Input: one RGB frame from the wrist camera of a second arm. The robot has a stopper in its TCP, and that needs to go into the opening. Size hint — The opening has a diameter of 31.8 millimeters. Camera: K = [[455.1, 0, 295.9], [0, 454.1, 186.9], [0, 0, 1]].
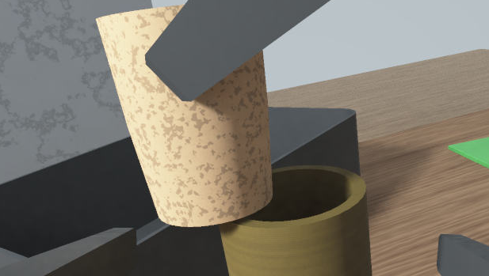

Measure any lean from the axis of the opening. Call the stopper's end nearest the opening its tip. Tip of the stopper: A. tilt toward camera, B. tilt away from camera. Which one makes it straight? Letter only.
B
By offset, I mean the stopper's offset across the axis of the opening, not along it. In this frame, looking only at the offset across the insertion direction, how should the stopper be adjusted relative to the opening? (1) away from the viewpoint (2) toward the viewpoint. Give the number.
1
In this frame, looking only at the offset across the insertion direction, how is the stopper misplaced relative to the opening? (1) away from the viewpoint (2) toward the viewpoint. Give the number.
2
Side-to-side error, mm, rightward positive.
-18.3 mm
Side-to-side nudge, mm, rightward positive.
18.3 mm
